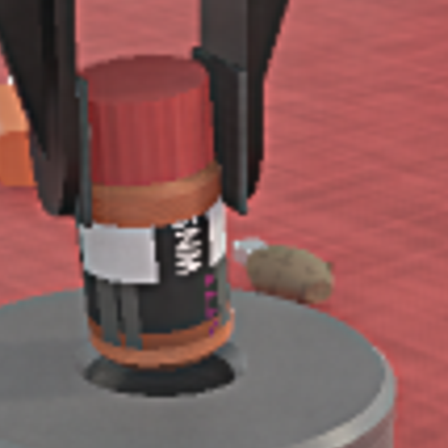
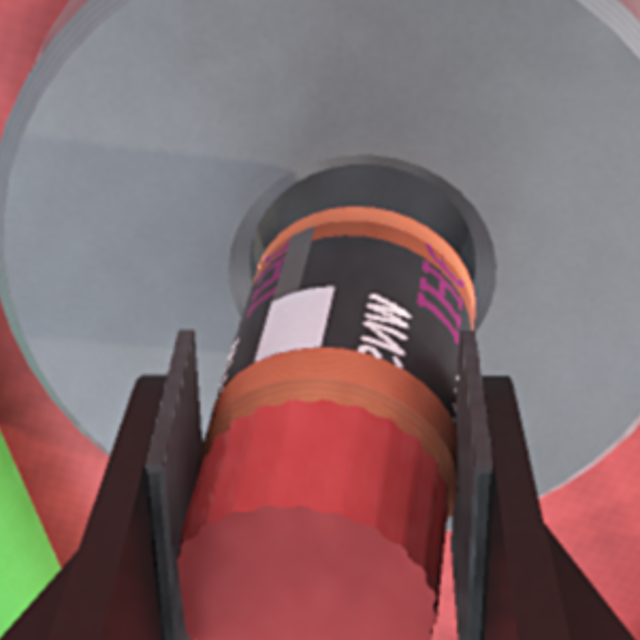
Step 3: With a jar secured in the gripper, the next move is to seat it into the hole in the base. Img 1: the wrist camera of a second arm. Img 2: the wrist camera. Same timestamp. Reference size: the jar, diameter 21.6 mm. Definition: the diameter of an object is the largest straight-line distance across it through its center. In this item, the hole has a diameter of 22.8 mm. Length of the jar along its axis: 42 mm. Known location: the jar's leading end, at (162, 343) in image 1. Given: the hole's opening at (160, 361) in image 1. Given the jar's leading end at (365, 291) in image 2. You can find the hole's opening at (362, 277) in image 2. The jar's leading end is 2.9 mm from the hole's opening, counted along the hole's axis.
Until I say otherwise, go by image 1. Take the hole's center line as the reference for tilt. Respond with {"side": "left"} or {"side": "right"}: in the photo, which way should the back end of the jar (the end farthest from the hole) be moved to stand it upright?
{"side": "right"}
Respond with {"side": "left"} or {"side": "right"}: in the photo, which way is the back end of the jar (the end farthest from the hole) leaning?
{"side": "left"}
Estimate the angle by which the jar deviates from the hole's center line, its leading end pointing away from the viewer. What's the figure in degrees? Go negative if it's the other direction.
5
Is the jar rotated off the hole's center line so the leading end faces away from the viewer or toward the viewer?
away
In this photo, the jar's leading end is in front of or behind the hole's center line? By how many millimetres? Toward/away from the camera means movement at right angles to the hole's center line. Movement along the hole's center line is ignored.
0 mm
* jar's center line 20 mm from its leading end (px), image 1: (150, 220)
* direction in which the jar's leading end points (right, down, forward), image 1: [0.07, 0.87, 0.49]
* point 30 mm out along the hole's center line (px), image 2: (360, 466)
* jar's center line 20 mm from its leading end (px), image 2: (339, 421)
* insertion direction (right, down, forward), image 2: [0.01, -0.61, 0.79]
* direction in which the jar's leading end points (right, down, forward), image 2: [0.12, -0.64, 0.76]
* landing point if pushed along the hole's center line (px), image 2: (366, 276)
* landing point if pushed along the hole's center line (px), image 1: (162, 361)
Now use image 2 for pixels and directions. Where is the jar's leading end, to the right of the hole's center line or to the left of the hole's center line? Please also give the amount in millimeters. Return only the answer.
0 mm
